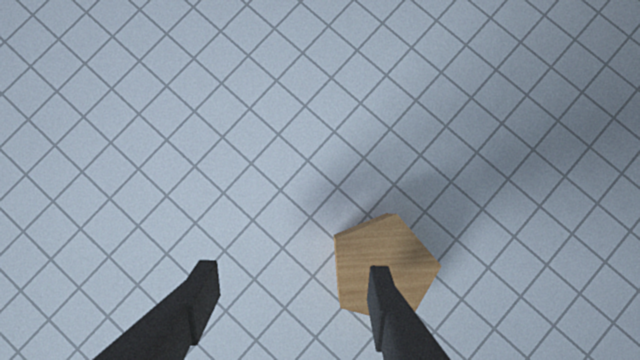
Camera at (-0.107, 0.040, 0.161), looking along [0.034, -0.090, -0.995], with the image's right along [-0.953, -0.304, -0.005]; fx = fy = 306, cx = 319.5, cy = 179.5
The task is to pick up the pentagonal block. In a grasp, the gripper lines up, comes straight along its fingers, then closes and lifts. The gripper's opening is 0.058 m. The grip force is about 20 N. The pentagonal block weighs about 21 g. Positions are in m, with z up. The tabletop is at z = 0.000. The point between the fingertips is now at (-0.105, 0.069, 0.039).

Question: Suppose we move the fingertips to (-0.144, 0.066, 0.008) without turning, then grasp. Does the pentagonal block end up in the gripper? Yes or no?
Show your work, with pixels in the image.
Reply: Open fingertips: (318, 282) and (438, 286)
Their height above the table: 0.008 m
Way in: clear.
The fingers overlap it by 0.019 m from their tips.
Width at the pads: 0.042 m
Once gripped, the pads press on it about 20° from head-on.
Weight: about 21 g
Center of mass: (379, 265)
The pads can hold that.
Answer: Yes
